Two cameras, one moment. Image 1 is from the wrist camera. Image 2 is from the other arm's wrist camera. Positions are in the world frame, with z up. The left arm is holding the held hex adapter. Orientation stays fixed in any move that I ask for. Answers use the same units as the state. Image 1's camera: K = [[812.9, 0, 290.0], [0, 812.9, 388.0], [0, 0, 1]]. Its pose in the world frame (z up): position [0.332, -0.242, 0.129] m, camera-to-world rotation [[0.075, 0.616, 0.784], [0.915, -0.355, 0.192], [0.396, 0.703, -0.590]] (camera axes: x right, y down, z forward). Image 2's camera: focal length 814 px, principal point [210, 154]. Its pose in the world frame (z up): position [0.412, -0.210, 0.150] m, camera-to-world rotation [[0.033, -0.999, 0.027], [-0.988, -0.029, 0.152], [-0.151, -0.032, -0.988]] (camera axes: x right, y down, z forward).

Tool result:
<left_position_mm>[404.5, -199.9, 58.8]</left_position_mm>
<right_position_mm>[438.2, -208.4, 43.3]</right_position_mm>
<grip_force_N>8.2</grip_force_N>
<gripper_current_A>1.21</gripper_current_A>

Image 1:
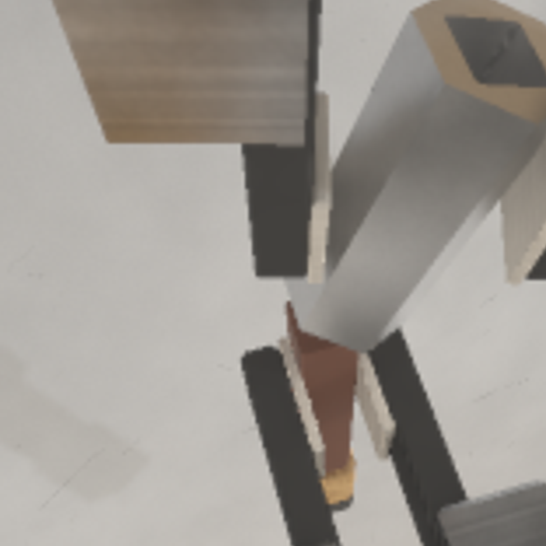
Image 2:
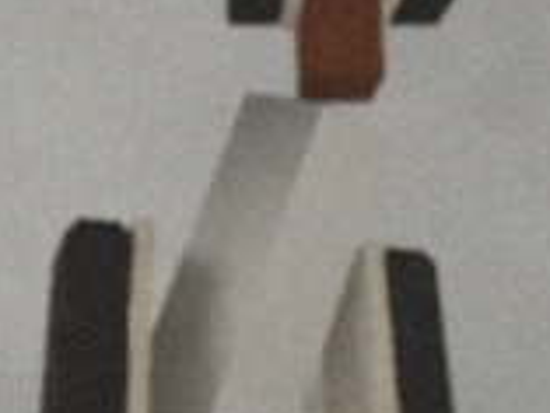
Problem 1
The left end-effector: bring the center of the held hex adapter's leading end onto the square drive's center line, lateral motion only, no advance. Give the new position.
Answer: [404.7, -203.2, 58.5]
